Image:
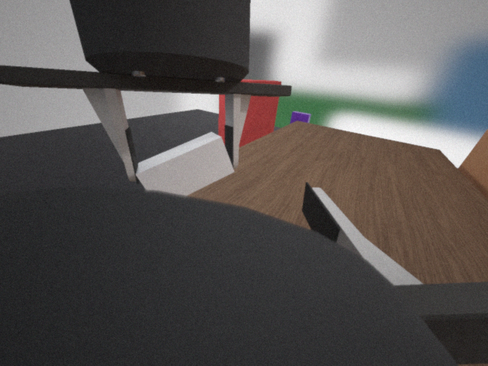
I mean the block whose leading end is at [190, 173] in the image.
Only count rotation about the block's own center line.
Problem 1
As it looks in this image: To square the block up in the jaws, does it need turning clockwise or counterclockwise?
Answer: Clockwise
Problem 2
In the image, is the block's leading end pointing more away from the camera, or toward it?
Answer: Toward
